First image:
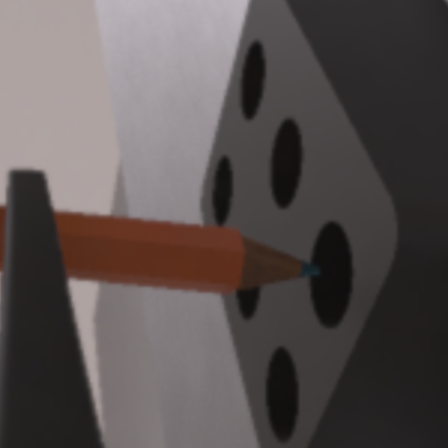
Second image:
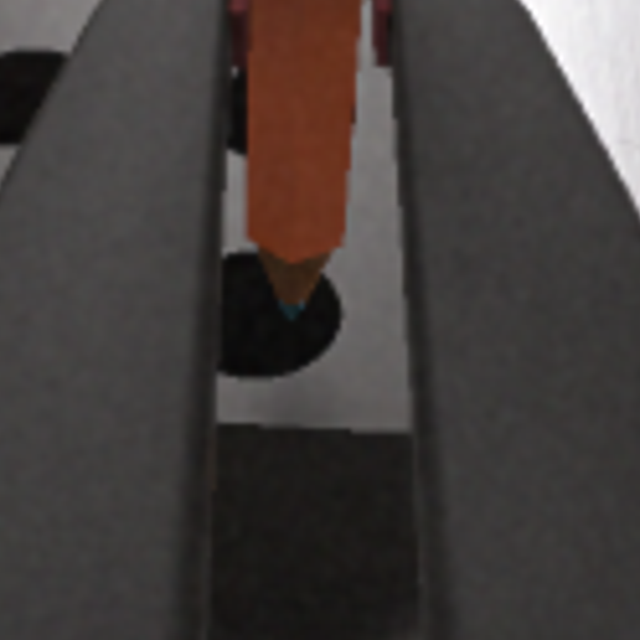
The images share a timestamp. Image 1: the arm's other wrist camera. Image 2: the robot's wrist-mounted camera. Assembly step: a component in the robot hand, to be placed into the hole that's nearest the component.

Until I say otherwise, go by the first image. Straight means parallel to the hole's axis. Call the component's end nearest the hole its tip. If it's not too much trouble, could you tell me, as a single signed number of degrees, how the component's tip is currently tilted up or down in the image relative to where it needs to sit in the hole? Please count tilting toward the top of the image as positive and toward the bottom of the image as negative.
-3°

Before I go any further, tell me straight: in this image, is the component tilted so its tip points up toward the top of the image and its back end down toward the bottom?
No

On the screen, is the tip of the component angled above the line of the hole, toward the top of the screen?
No

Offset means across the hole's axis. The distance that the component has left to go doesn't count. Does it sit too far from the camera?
No.
